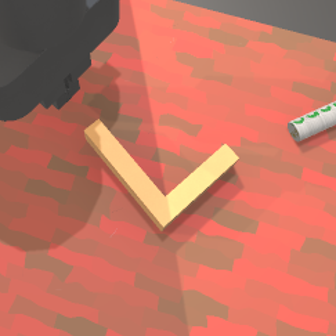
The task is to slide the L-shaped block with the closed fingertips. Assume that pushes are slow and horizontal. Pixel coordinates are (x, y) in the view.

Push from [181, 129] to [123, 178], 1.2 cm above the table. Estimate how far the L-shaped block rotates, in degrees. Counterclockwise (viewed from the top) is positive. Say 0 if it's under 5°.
12
